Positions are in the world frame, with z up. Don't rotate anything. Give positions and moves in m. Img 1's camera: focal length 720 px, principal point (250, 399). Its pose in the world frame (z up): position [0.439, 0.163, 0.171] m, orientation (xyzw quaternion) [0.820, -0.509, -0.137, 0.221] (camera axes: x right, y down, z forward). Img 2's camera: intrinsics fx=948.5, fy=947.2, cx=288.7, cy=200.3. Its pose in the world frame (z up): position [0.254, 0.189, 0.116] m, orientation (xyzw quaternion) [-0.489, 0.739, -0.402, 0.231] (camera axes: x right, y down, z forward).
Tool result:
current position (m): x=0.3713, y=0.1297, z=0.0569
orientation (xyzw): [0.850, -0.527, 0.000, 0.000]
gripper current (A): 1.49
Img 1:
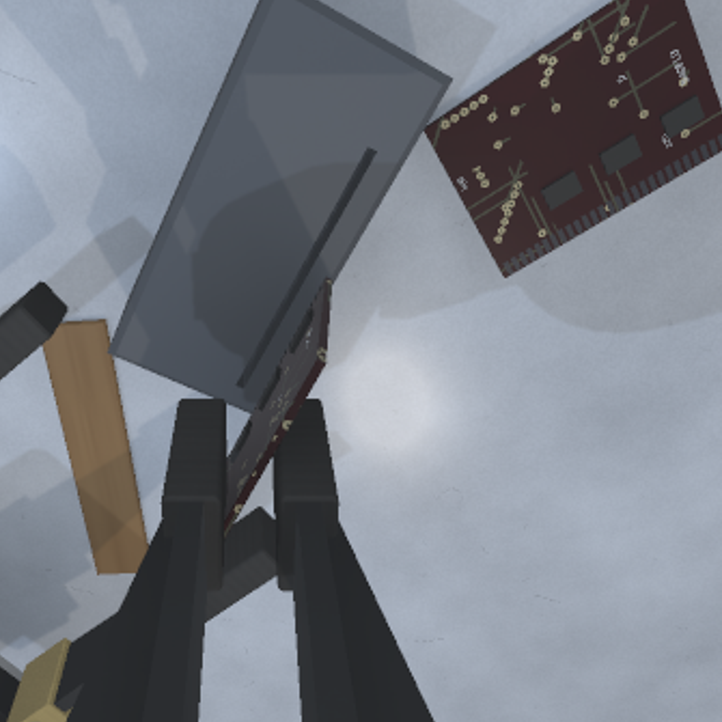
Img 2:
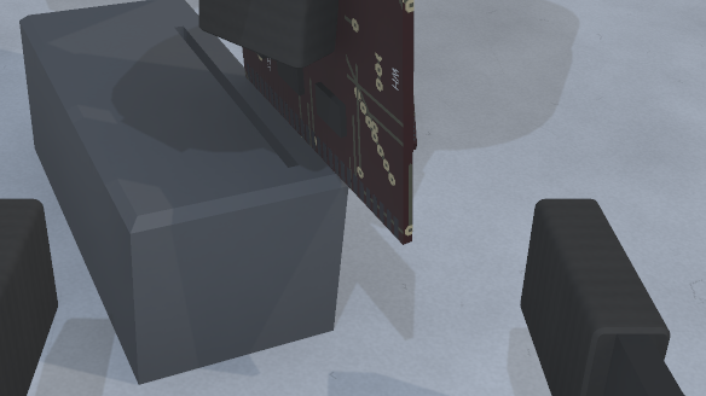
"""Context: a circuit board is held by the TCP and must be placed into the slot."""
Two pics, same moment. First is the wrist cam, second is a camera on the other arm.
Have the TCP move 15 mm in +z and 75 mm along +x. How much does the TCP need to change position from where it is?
x=0.0750, y=0.0000, z=0.0150
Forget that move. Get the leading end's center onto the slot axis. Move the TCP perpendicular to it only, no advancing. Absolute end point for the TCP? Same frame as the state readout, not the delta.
x=0.3965, y=0.1356, z=0.0569
